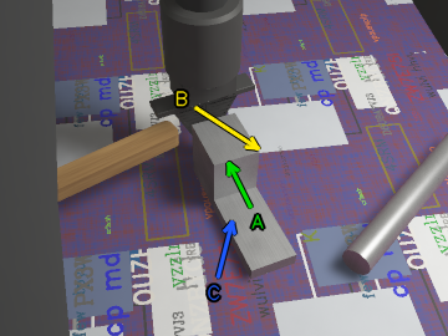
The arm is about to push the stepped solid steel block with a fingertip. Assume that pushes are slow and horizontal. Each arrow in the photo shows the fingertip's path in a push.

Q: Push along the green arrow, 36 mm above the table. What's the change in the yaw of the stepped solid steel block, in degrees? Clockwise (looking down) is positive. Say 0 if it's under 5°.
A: 0
